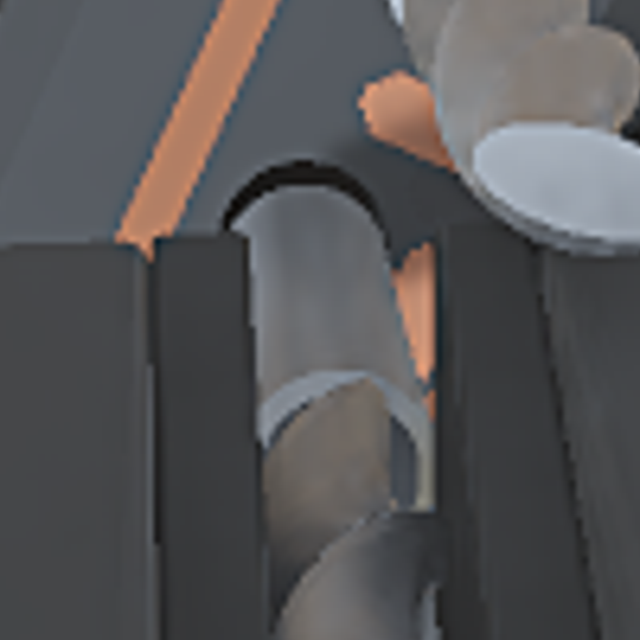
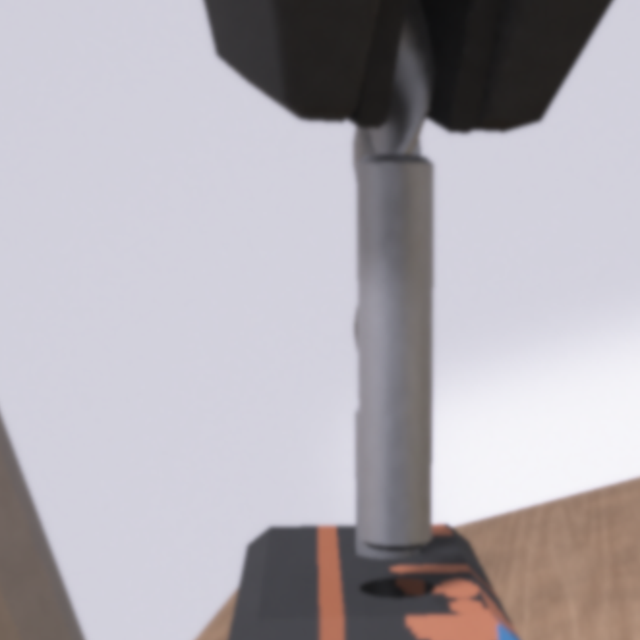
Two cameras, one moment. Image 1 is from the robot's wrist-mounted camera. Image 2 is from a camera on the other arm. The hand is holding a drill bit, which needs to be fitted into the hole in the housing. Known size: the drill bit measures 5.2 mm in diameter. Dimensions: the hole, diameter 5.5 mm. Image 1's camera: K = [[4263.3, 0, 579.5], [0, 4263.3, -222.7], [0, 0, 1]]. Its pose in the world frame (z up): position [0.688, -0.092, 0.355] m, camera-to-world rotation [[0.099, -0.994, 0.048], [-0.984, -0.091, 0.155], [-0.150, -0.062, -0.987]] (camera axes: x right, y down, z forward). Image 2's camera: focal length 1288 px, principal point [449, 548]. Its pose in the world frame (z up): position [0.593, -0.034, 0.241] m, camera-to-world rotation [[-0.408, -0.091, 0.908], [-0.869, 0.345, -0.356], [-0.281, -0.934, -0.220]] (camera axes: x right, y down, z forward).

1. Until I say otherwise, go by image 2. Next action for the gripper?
It's lined up and straight, so guide it straight in.
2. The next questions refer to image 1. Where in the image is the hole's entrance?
[302, 244]
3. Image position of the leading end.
[303, 262]
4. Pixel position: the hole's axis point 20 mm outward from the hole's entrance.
[327, 387]
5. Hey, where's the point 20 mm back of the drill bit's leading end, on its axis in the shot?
[329, 412]
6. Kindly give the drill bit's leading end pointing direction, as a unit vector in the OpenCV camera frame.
[-0.10, -0.09, 0.99]
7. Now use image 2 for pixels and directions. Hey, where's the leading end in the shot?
[395, 544]
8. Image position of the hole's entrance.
[397, 587]
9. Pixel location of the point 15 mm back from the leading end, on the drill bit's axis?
[395, 333]
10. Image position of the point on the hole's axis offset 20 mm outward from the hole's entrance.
[397, 307]
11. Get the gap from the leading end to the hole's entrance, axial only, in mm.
3 mm
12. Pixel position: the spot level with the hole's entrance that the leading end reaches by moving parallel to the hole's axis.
[395, 587]
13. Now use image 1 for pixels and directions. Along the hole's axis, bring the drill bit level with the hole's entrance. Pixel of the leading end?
[300, 241]
